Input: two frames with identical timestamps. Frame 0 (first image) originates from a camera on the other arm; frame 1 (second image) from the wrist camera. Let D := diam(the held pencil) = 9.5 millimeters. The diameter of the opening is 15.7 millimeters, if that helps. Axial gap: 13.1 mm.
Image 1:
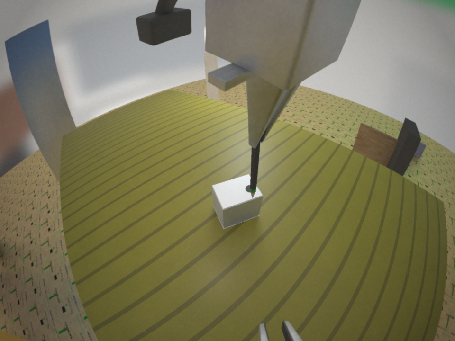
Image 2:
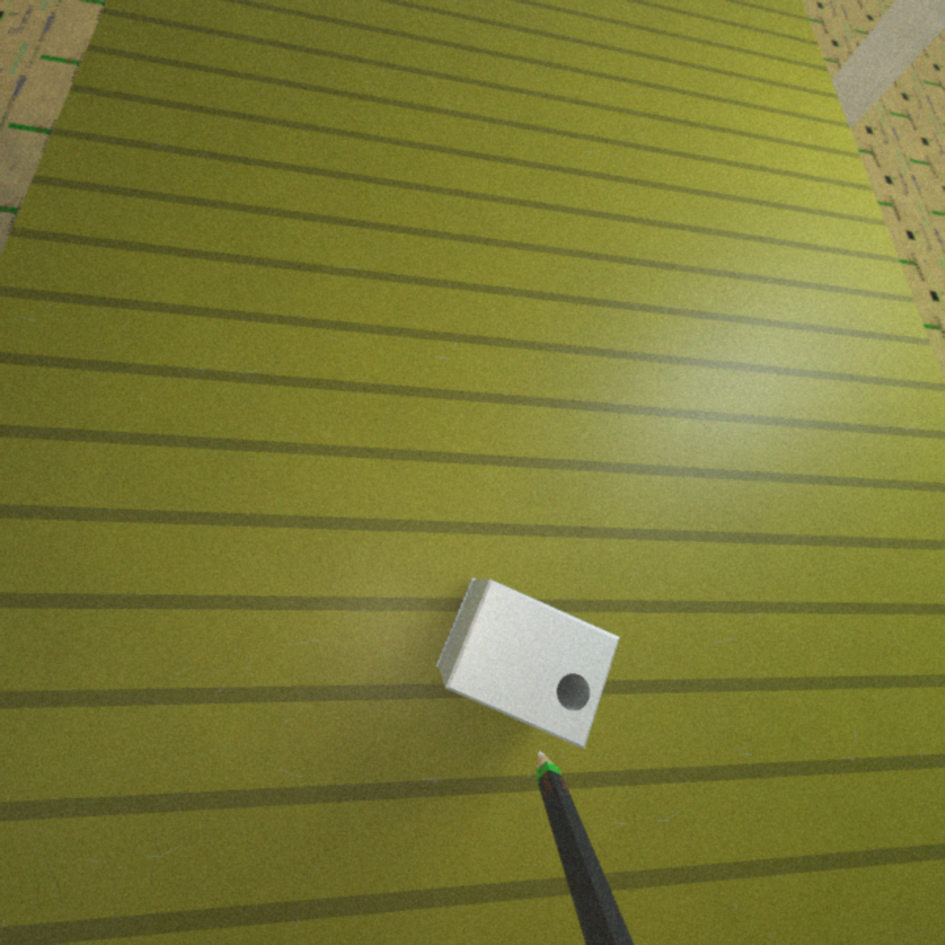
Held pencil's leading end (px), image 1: (252, 197)
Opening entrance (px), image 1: (250, 188)
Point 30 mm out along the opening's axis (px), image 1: (251, 175)
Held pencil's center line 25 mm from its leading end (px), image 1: (253, 188)
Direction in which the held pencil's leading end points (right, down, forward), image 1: [0.07, 0.62, 0.78]
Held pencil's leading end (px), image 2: (540, 752)
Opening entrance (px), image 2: (573, 691)
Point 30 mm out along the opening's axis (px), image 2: (599, 709)
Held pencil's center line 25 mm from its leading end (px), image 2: (550, 780)
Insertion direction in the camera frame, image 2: [-0.13, 0.23, 0.96]
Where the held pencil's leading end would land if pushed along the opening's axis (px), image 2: (531, 741)
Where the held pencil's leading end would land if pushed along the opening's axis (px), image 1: (251, 203)
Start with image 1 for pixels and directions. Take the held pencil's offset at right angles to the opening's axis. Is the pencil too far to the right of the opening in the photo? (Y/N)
Y
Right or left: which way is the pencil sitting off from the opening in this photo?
right
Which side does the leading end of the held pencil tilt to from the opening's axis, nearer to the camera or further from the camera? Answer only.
Further
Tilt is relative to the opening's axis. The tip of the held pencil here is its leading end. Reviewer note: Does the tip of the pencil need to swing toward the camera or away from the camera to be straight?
The tip needs to swing 7° toward the camera.
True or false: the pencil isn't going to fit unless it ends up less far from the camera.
False
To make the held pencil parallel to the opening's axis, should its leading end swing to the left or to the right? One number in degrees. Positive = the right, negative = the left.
-2
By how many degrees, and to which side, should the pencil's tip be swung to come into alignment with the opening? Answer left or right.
2 degrees, left
